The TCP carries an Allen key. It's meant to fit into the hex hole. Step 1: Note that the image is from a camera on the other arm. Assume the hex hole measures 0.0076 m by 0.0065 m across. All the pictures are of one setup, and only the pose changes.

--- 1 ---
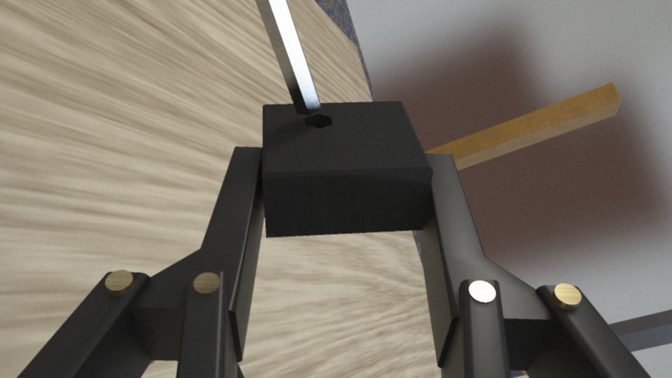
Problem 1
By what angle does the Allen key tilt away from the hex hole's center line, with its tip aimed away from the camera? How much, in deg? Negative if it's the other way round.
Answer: 8
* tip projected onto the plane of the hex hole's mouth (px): (309, 121)
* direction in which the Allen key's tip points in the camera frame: [0.25, 0.70, 0.67]
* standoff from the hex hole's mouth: 3.4 mm

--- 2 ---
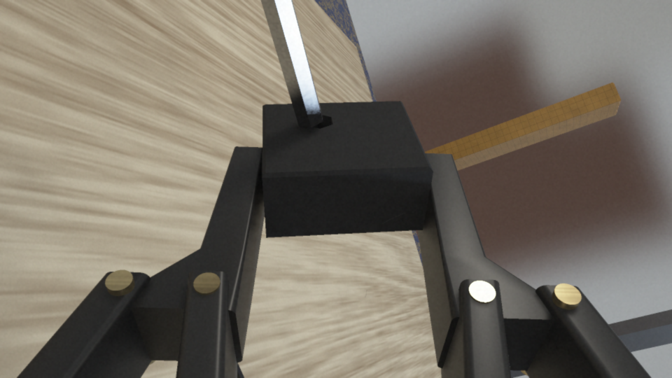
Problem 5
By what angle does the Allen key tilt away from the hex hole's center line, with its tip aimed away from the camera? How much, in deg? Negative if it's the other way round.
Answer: 6
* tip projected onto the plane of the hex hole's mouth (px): (310, 126)
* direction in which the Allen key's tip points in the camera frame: [0.20, 0.73, 0.65]
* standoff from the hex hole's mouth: 1.3 mm

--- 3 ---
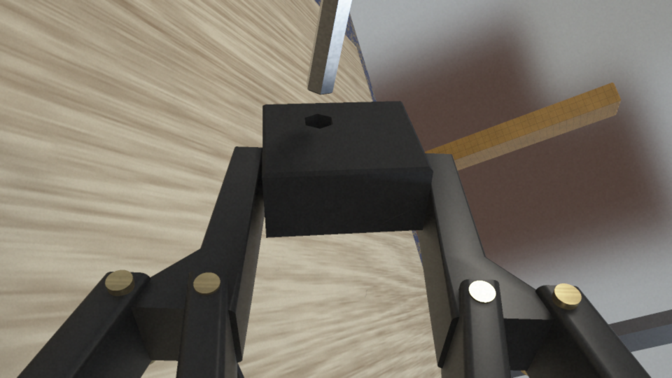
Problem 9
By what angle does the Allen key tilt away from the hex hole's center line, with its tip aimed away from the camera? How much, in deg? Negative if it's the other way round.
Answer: -1
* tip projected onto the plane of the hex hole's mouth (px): (318, 125)
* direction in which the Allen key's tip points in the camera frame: [-0.19, 0.81, 0.56]
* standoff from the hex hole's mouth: 9.5 mm

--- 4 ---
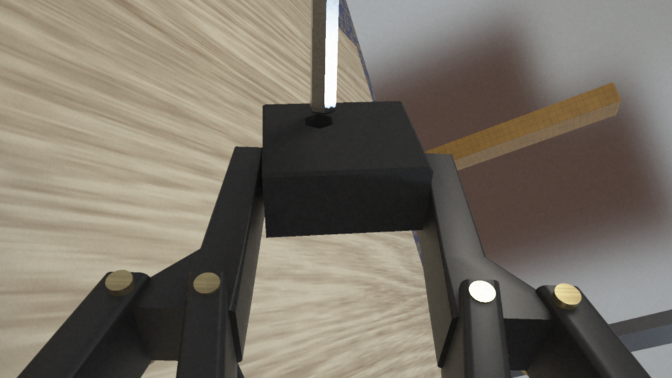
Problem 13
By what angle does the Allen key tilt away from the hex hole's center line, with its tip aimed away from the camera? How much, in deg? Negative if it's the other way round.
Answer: -10
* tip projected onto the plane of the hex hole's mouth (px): (322, 117)
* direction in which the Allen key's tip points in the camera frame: [-0.03, 0.90, 0.44]
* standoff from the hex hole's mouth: 1.9 mm

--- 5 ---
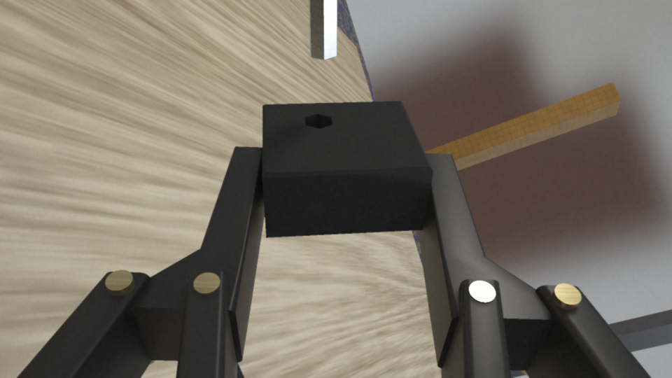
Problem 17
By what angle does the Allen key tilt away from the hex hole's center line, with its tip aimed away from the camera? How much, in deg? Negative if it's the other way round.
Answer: 2
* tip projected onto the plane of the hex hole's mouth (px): (322, 112)
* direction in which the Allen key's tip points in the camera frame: [-0.01, 0.79, 0.62]
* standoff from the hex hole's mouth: 14.9 mm

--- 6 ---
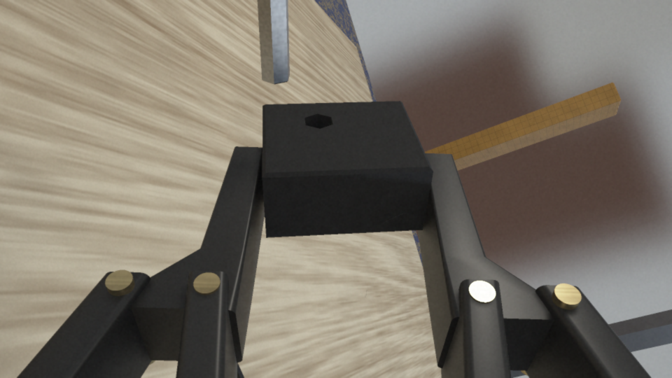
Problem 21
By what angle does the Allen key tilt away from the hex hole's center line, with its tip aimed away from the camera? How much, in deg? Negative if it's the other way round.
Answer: 0
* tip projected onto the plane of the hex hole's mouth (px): (278, 128)
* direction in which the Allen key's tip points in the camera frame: [-0.03, 0.81, 0.59]
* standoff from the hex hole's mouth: 12.5 mm

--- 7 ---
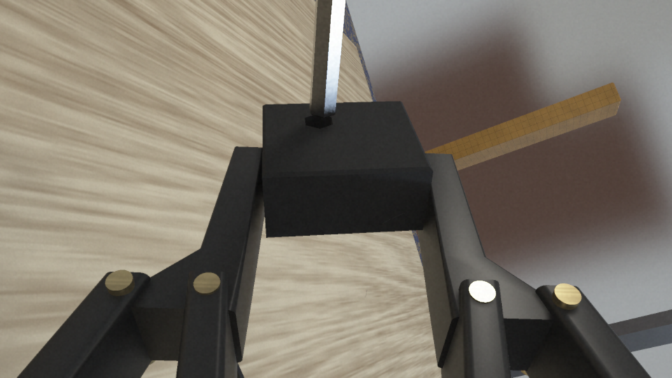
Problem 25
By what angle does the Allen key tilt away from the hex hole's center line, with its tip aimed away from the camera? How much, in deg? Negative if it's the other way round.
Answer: -2
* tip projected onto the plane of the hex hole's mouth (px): (321, 123)
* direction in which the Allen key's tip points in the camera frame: [-0.08, 0.83, 0.55]
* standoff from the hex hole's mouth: 2.8 mm
